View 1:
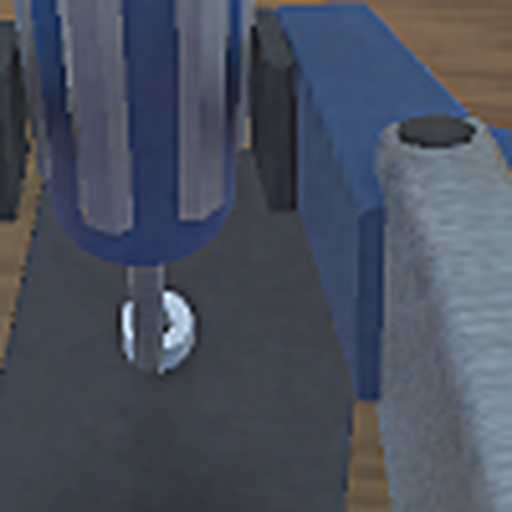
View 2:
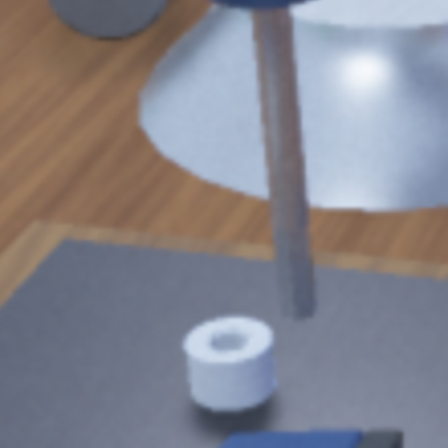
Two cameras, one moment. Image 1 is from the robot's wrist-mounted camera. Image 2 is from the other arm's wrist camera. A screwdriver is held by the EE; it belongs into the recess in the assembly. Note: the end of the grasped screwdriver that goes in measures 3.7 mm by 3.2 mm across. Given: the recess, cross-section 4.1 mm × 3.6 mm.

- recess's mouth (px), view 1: (156, 320)
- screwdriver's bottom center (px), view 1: (149, 360)
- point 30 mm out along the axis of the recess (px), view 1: (152, 184)
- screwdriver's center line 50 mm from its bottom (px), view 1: (139, 107)
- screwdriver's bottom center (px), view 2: (299, 312)
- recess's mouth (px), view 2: (228, 340)
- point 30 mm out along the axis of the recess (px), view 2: (197, 60)
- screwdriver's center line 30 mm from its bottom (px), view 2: (272, 25)
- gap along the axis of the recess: 3.9 mm
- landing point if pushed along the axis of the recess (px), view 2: (302, 347)
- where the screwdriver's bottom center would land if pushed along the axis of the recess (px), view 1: (149, 375)

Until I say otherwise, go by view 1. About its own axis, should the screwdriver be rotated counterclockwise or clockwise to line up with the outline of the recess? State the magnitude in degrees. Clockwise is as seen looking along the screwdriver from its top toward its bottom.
Hard to tell from this view: somewhere between 27° clockwise and 13° counterclockwise. A closer look or another angle would help.

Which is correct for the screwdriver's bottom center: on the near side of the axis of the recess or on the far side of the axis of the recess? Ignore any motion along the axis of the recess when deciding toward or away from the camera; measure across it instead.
near side

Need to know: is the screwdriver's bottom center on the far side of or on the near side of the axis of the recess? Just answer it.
near side

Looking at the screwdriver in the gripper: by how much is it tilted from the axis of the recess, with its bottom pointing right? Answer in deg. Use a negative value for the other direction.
0
